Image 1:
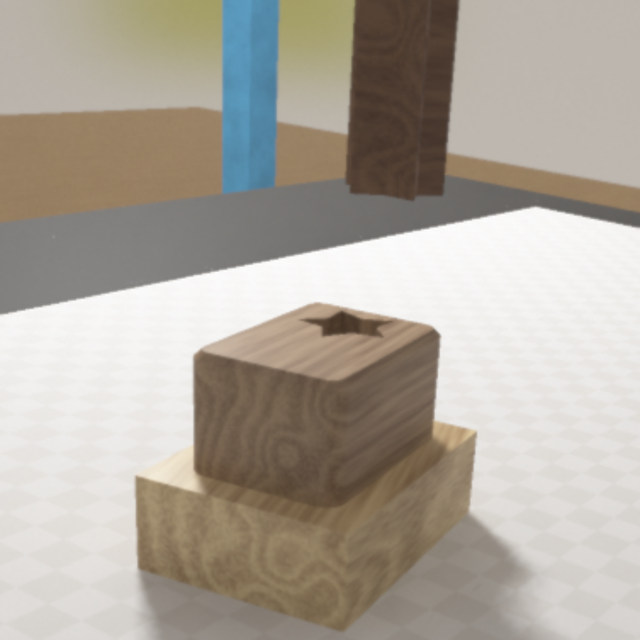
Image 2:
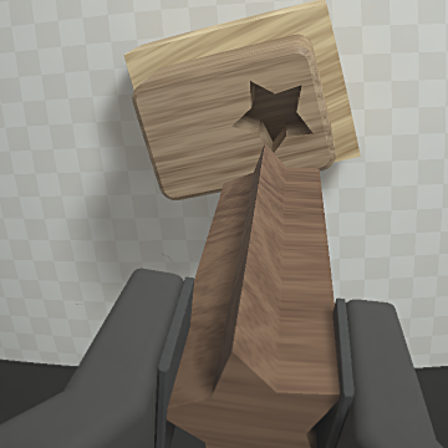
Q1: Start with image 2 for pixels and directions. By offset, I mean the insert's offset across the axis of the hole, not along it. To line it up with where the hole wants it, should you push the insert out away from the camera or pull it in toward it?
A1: Pull in
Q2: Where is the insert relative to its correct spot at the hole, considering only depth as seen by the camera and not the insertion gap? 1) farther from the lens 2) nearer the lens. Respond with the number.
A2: 1
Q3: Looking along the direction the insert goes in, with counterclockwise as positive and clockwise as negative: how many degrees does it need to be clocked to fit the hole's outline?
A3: 22°
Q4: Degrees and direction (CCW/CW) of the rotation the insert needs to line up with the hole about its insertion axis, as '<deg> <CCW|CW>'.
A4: 22 CCW
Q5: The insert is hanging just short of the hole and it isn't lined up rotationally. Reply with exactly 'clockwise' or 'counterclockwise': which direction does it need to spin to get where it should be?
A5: counterclockwise
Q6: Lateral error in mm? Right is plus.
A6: 3.5 mm
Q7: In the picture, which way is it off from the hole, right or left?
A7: right
